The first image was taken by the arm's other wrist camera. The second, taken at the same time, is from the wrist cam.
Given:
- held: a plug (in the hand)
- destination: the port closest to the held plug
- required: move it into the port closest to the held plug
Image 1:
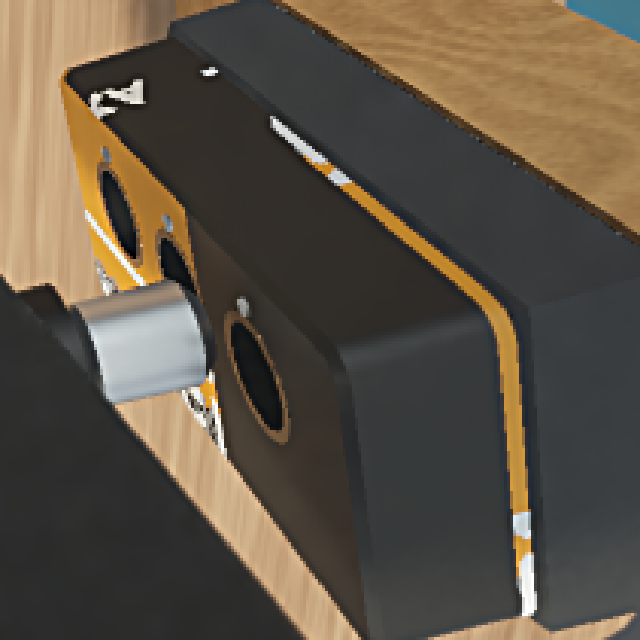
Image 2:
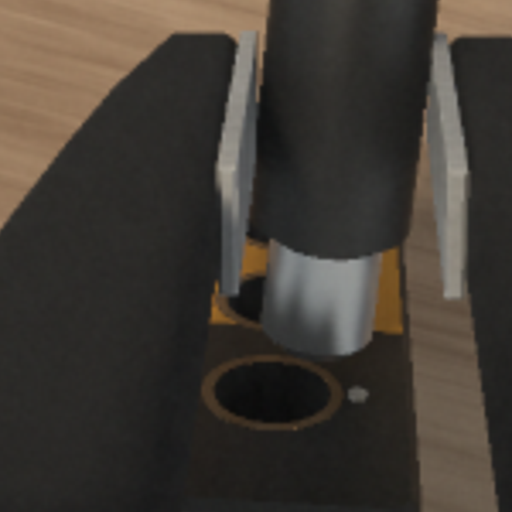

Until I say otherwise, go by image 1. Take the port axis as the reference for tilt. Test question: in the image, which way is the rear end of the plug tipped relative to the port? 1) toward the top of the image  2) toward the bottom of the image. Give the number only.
1
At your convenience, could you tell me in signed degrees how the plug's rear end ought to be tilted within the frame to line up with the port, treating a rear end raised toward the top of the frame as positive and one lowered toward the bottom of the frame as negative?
-2.8°
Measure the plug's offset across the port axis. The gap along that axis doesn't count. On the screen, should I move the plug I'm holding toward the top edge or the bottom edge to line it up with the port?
bottom
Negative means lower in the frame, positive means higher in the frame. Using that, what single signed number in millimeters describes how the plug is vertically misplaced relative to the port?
+6 mm
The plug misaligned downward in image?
No
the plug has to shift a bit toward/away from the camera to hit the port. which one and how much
toward, 1 mm
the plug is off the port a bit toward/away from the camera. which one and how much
away, 1 mm
